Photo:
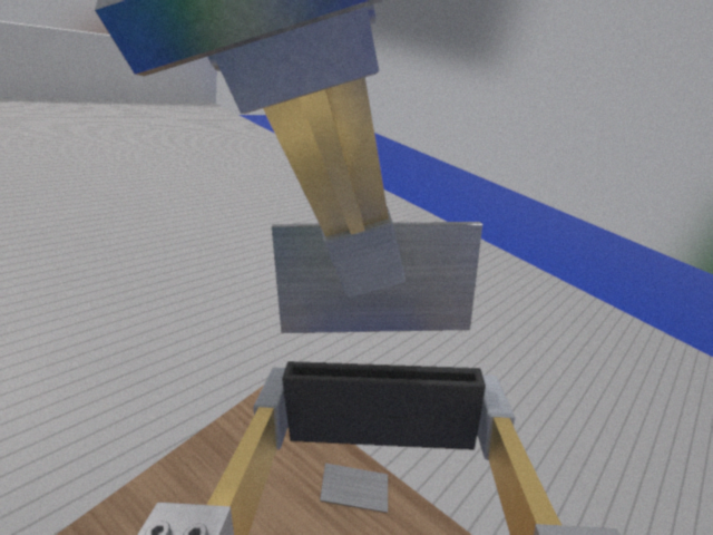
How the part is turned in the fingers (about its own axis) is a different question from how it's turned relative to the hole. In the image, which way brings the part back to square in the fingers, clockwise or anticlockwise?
anticlockwise

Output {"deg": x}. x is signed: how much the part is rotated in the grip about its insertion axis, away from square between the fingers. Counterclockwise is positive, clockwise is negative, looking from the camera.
{"deg": -8}

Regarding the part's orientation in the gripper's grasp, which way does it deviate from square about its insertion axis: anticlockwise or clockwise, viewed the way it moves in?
Clockwise

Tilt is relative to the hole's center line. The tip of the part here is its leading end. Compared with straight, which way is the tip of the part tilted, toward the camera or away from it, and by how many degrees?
Toward the camera, 4°

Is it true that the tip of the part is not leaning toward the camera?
No

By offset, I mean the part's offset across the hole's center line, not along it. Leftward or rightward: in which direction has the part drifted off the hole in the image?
Leftward

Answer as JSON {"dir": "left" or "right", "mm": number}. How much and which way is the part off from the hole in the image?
{"dir": "left", "mm": 2.4}

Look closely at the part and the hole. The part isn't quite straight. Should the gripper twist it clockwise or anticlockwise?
clockwise

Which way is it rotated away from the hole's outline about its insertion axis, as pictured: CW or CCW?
CCW

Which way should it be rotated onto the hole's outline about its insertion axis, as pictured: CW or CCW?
CW

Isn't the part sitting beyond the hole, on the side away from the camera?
Yes
